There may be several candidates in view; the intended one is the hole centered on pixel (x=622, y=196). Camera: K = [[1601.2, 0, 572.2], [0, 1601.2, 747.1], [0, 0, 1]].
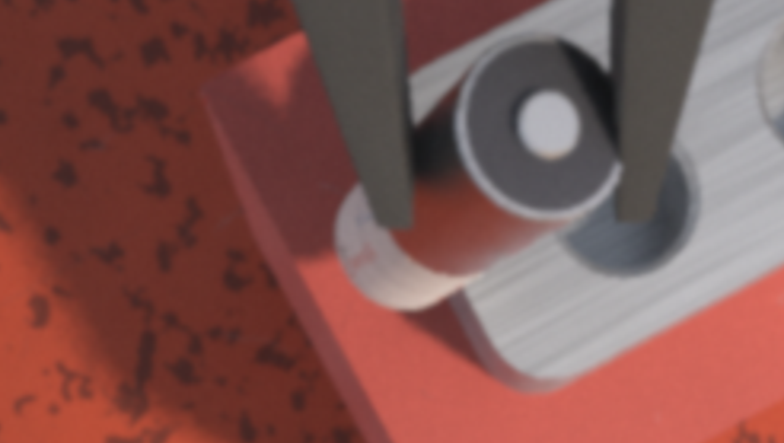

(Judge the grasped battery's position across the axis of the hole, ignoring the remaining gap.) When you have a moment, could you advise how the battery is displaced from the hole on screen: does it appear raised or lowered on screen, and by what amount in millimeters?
Lowered, 5.7 mm

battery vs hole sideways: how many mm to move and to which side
24.4 mm, right

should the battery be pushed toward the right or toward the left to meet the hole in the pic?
toward the right

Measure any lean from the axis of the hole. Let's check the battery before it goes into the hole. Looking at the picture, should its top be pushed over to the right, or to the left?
Left

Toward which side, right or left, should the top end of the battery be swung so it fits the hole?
left
